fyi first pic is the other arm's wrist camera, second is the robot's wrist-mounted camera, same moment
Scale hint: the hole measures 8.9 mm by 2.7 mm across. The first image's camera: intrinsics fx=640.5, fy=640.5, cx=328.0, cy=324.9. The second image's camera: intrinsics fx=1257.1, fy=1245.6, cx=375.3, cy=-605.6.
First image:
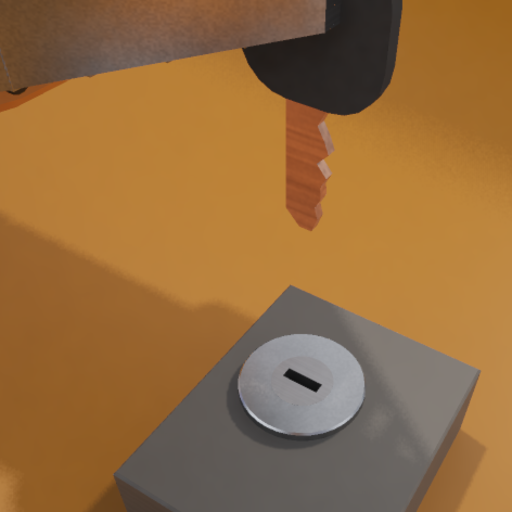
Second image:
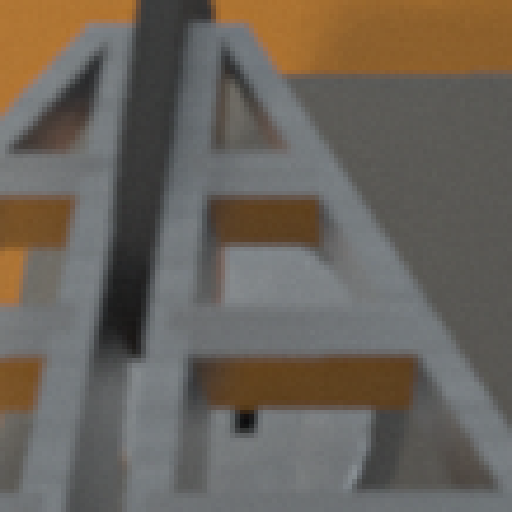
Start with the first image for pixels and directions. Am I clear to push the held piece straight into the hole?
Yes. It's lined up and straight, so slide it straight in.
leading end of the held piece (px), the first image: (308, 226)
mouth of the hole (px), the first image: (302, 380)
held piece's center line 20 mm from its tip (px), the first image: (311, 122)
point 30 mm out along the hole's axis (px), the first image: (306, 283)
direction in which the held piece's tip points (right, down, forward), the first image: [-0.05, 0.68, 0.73]
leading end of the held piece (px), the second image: (213, 274)
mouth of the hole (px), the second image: (247, 384)
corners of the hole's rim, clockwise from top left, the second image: (238, 335), (261, 335), (256, 435), (231, 435)
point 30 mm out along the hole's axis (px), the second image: (226, 314)
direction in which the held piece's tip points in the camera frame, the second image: [0.00, 0.75, 0.67]
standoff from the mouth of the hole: 43.9 mm
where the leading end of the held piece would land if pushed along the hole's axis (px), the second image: (246, 384)
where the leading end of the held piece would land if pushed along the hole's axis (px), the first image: (302, 380)
